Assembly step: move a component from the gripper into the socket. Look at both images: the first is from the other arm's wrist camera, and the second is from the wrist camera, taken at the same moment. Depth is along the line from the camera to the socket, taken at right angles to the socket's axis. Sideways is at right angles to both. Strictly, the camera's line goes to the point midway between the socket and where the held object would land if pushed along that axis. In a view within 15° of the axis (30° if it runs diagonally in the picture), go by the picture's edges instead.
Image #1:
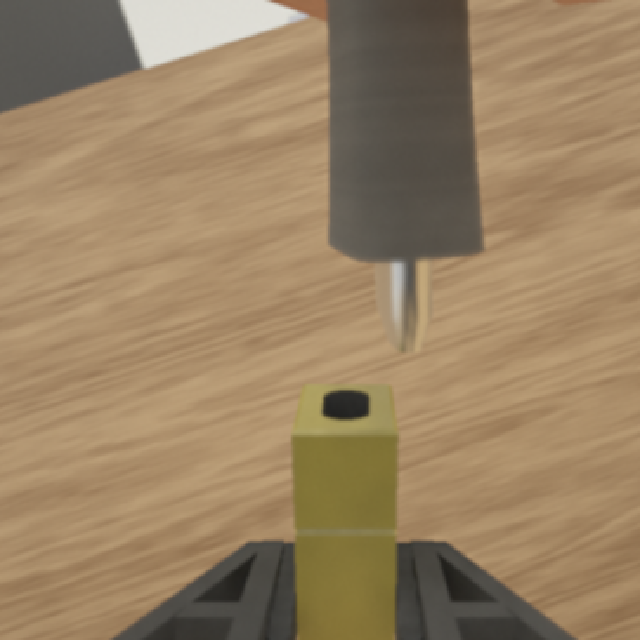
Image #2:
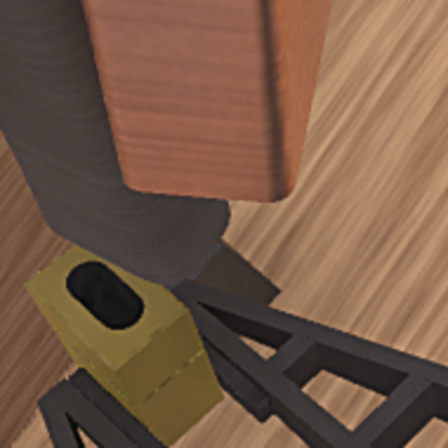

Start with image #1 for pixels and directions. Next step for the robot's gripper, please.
Swing the component's back end 3° right, pivoting on its tip. Roll it 14° clockwise, as seen from its back end. Shift the component 5.2 mm left and 4.0 mm away from the camera. Then push it straight in.

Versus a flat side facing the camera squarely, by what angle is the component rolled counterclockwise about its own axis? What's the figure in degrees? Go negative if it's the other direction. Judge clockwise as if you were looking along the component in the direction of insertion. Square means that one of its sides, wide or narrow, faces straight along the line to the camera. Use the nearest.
16
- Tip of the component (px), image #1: (404, 345)
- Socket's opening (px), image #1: (346, 404)
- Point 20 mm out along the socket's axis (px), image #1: (345, 178)
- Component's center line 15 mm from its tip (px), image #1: (398, 159)
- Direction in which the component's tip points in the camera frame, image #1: [0.05, 0.94, 0.34]
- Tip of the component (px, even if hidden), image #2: (159, 254)
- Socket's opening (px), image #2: (105, 295)
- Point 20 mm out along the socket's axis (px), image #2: (45, 183)
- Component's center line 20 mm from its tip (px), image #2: (99, 138)
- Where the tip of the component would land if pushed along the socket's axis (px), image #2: (173, 287)
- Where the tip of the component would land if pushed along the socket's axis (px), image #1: (403, 419)
